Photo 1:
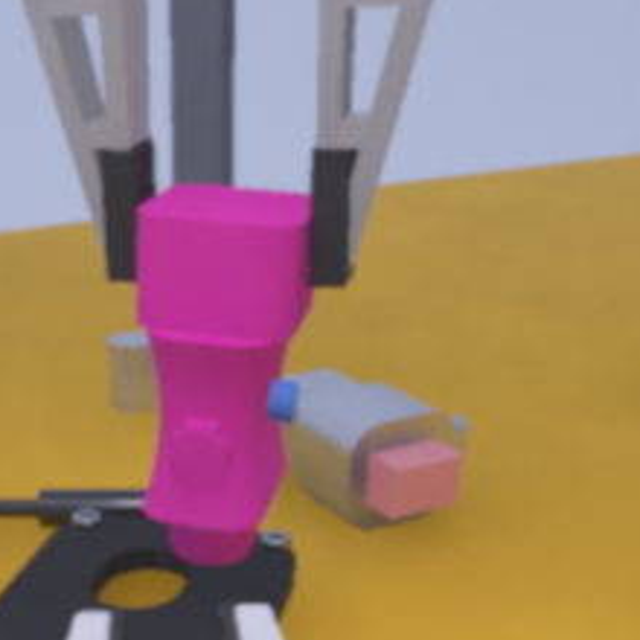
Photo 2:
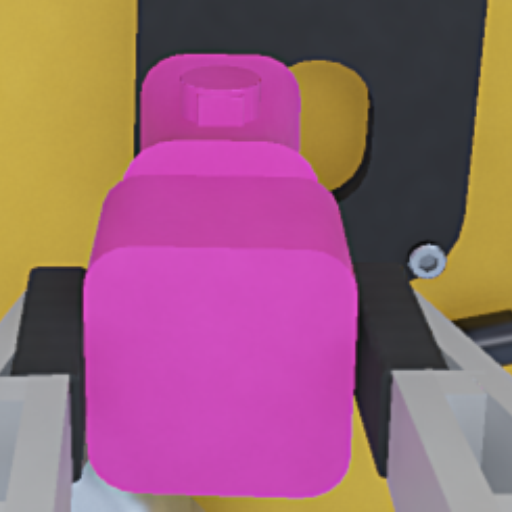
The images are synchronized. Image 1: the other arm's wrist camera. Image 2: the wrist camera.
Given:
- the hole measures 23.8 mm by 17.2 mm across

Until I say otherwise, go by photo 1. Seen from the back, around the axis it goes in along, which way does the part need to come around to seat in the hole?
Clockwise

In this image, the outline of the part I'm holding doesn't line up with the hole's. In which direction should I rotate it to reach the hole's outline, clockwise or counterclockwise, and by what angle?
Clockwise, 1.9°.

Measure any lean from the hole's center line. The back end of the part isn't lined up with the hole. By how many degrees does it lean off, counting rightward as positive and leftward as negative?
+2.7°

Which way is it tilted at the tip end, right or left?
left

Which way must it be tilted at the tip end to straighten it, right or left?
right

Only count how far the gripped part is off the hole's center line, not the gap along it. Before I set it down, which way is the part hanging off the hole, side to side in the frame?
Right

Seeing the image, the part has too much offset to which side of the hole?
The right

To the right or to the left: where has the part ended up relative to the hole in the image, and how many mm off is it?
To the right, 14 mm

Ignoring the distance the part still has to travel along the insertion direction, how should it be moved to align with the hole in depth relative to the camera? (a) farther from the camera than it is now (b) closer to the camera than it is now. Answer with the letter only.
a

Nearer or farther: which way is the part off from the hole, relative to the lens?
Nearer
